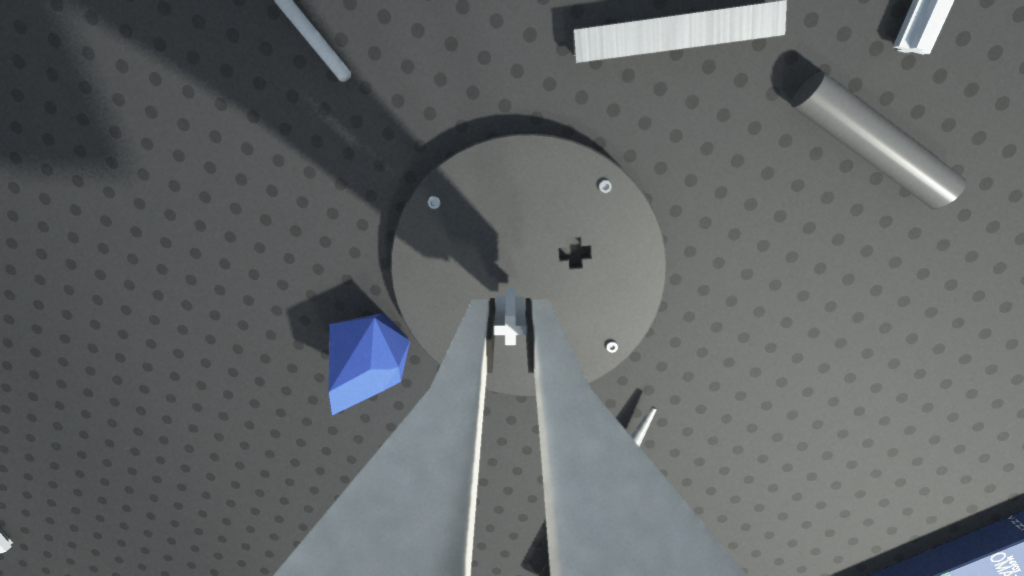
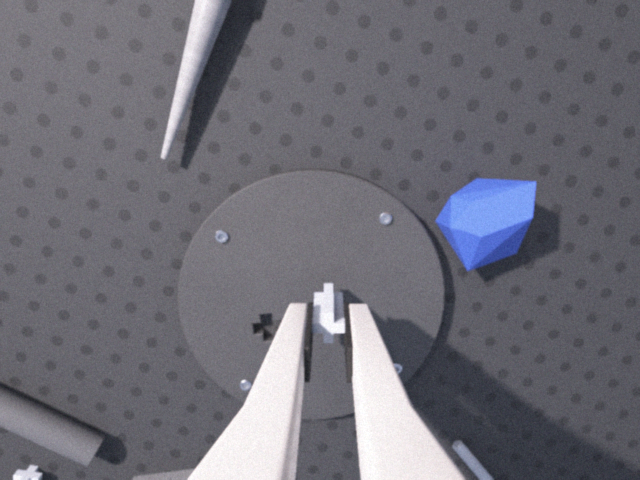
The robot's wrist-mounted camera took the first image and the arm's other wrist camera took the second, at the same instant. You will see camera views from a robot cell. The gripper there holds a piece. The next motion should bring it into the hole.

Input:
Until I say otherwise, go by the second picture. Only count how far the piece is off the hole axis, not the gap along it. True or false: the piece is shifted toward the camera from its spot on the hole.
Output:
True

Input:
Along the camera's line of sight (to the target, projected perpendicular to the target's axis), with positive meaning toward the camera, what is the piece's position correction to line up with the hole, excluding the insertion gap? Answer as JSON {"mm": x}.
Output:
{"mm": -15.9}

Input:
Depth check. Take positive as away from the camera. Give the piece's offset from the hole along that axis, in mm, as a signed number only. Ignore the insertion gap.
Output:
-15.9

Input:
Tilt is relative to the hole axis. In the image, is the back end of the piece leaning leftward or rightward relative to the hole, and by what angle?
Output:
Leftward, 3°

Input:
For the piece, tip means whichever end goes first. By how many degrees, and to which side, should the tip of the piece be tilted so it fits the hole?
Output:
3° to the left

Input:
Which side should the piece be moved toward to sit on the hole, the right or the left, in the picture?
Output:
left

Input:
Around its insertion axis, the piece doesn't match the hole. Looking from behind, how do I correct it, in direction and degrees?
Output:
Counter-clockwise by 6°

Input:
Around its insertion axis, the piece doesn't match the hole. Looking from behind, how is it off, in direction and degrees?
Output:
Clockwise by 6°
